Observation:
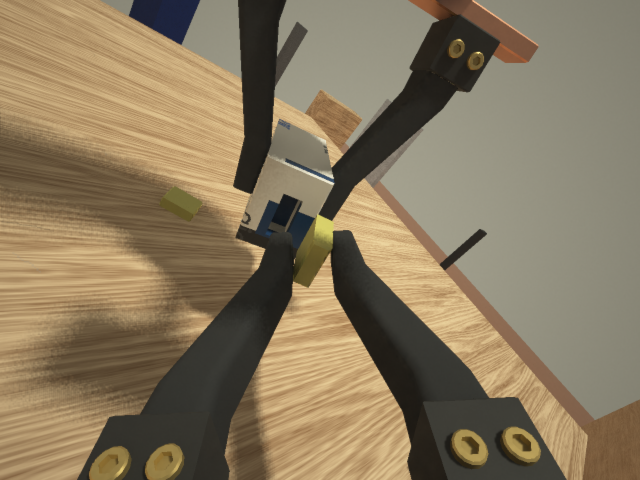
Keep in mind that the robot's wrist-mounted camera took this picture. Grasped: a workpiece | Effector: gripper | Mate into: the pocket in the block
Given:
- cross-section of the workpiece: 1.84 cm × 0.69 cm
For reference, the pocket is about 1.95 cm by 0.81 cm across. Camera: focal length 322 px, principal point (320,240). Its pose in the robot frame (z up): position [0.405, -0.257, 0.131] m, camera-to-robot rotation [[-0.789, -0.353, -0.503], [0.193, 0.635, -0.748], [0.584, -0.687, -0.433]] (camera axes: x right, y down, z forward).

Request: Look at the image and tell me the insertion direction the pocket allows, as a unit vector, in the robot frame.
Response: [-0.21, -0.98, -0.03]
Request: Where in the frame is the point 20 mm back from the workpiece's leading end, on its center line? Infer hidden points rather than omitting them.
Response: (310,264)
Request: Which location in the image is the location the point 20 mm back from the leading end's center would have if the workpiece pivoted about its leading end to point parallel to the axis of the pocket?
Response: (316,266)
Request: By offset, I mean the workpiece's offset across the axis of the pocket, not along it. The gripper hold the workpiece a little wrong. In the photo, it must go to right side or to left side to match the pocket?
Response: Left side
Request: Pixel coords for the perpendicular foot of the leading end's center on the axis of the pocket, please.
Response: (283,224)
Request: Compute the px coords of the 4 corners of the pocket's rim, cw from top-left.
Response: (283,193), (303,201), (284,241), (265,234)
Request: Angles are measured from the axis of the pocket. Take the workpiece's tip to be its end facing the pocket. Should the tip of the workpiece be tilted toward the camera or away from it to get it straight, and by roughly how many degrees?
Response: Toward the camera, 2°
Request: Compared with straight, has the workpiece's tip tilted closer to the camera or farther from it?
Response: Farther from the camera.
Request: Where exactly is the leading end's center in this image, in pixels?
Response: (315,236)
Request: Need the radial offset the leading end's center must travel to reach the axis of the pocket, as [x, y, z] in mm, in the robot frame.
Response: [12.6, -2.6, -2.7]
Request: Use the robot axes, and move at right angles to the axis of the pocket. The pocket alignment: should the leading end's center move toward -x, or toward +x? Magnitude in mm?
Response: +x, 12.6 mm
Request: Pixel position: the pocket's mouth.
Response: (283,218)
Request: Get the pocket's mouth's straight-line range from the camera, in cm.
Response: 12.8 cm
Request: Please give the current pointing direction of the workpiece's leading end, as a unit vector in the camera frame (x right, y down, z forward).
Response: [0.06, -0.49, 0.87]
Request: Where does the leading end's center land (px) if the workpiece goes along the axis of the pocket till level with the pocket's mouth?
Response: (314,229)
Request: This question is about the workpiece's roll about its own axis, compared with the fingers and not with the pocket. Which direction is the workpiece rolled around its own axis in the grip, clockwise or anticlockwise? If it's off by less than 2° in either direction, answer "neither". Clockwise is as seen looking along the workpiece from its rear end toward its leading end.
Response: clockwise
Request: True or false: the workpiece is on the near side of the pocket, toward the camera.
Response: False
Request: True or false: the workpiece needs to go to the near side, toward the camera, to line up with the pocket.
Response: True
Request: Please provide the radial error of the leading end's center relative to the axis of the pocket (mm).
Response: 13.2 mm
